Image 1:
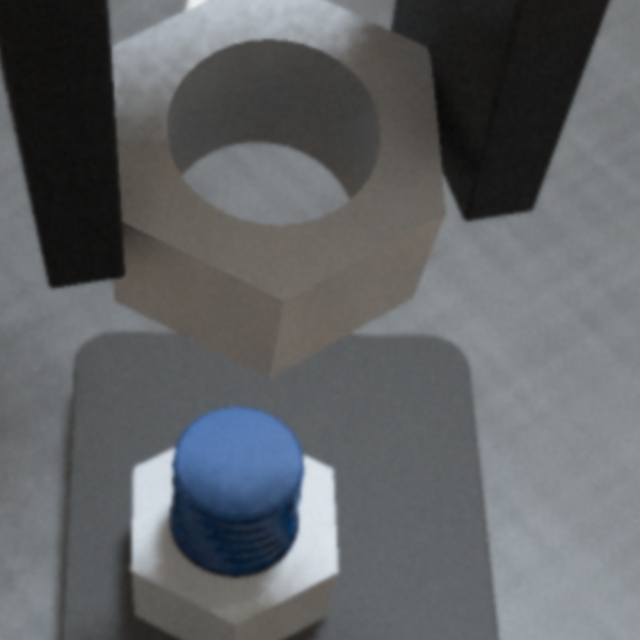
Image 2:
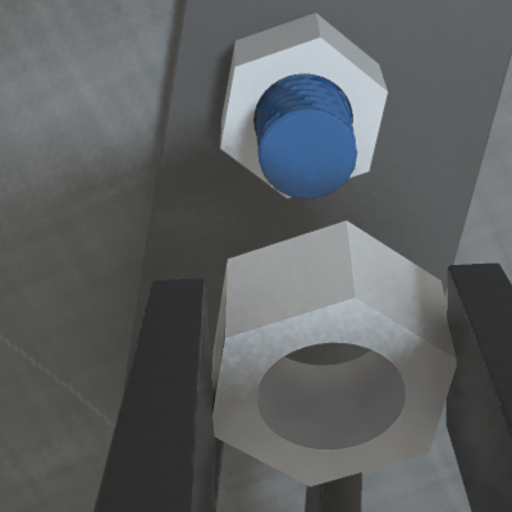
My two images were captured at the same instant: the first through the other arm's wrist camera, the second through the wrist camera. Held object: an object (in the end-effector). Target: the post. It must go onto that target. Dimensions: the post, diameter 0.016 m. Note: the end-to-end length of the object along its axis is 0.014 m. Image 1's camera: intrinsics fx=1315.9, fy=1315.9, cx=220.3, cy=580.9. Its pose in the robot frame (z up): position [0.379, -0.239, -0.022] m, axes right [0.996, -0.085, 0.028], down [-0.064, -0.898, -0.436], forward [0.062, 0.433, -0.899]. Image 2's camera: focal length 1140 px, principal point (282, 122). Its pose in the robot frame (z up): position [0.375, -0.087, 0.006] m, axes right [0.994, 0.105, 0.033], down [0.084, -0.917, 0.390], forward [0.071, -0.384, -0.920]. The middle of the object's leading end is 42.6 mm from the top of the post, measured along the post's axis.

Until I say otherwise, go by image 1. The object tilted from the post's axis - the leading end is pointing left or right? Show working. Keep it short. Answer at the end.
Leading end at (260, 225)
10 mm back along its center line: (270, 157)
If it were straight, that would be at (267, 140)
The difference has a component of 4.1 px right
At about 12.46 px/mm, that's 4.1 / 12.46 = 0.3 mm
Its tail end leans asin(0.3 / 10) = 2° that way, so its leading end points left
So: left
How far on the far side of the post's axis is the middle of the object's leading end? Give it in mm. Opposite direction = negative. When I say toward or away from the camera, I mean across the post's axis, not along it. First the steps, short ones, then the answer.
Image 1: leading end at (260, 225), post at (238, 460)
Image 2: leading end at (324, 315), post at (307, 156)
Let g be the gap along the axis, d the offset away from image 1's camera, and s the offset to the right in image 1
s ≈ 0.3 mm
In image 1 it looks 20.5 mm out along the axis: 0.52 g + 0.86 d = 20.5
In image 2 it looks 19.5 mm out along the axis: 0.42 g - 0.84 d + 0.34 s = 19.5
Solving: g = 42.5 mm, d = -1.9 mm
So: -1.9
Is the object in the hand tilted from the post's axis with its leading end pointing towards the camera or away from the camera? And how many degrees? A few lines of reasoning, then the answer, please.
Leading end at (260, 225)
10 mm back along its center line: (270, 157)
If it were straight, that would be at (267, 140)
The difference has a component of 15.1 px towards the camera
At about 9.41 px/mm, that's 15.1 / 9.41 = 1.6 mm
Its tail end leans asin(1.6 / 10) = 9° that way, so its leading end points away from the camera
So: away, 9°
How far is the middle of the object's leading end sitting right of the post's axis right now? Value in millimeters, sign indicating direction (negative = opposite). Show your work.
Leading end at (260, 225), post at (238, 460)
Gap along the axis ≈ 42.6 mm
Pushed straight on, it lands at (240, 473)
Its miss has a component of 2.6 px right
Scale that way ≈ 8.57 px/mm
Offset = 2.6 / 8.57 = 0.3 mm
So: 0.3
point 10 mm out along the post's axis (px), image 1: (242, 413)
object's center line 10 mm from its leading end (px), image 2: (329, 374)
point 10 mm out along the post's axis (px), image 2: (311, 184)
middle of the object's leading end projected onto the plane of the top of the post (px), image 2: (306, 166)
